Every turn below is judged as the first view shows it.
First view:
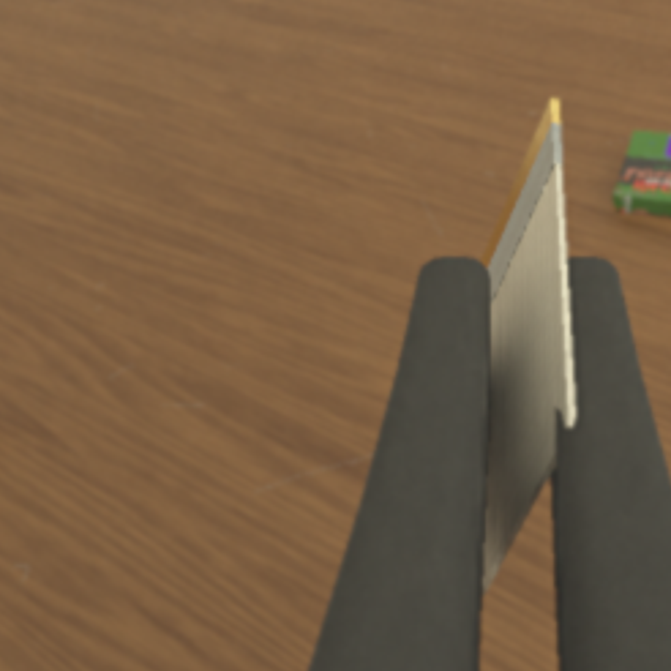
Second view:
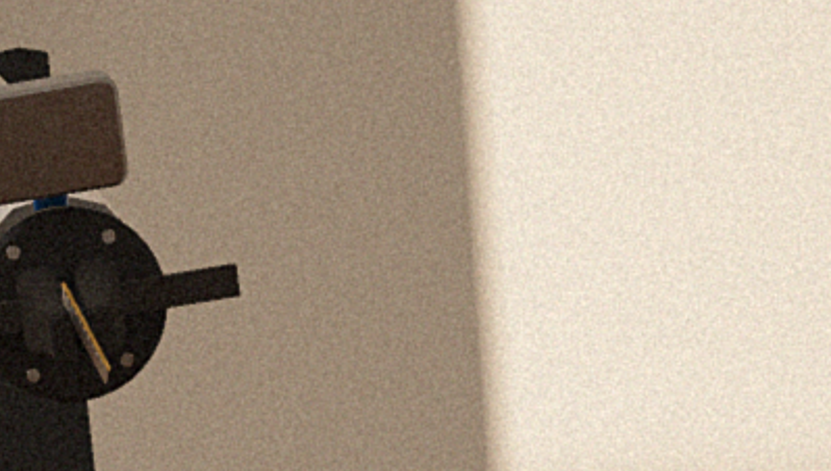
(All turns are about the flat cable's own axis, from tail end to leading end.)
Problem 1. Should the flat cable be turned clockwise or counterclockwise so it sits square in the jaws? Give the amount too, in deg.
Counterclockwise, 19°
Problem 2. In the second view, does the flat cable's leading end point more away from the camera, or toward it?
Toward
